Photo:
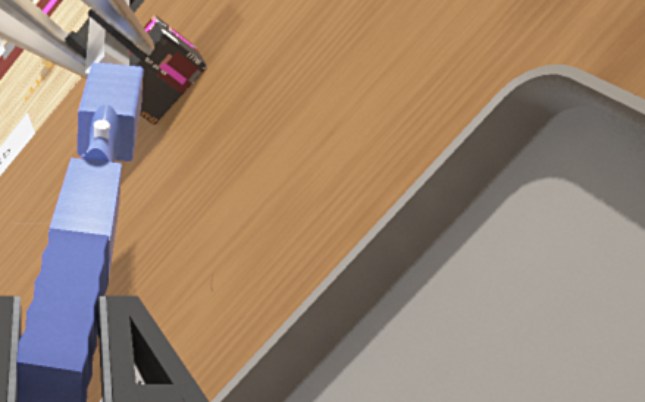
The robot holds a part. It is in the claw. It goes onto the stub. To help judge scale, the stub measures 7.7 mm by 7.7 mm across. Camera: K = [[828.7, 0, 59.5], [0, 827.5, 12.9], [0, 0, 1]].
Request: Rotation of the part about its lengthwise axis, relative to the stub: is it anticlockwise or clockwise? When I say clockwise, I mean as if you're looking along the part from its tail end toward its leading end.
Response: Anticlockwise
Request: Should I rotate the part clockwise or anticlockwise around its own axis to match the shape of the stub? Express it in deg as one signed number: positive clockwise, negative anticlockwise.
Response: 35.4
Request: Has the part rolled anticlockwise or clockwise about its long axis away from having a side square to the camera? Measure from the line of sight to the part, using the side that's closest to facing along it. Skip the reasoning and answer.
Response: Anticlockwise
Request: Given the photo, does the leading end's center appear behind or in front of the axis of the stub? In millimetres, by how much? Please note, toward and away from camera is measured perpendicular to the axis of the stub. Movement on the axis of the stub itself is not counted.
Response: In front, 4 mm
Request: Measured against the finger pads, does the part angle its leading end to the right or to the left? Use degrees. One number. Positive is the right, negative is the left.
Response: 10.2
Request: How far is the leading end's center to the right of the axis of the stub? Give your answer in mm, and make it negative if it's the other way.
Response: 2
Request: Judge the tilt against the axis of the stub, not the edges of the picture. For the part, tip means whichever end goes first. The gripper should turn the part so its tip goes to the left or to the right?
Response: So the tip goes to the left.
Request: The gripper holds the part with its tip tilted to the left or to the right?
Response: The tip is tilted to the right.
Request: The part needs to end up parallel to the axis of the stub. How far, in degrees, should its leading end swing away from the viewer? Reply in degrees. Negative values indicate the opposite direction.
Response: 0.0
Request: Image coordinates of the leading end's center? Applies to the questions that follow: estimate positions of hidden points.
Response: [116, 85]
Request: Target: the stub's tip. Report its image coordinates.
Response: [107, 71]
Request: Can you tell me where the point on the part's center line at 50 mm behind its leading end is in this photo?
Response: [83, 239]
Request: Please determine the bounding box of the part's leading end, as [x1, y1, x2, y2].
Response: [90, 61, 143, 109]
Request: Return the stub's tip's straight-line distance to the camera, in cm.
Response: 20.3 cm
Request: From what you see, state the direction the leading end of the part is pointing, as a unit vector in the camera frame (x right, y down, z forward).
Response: [0.18, -0.47, 0.87]
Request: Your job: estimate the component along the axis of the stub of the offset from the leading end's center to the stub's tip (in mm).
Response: 12 mm
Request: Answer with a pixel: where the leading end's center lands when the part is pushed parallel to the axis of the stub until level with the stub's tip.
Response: [117, 59]
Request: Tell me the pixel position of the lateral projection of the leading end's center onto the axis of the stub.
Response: [105, 98]
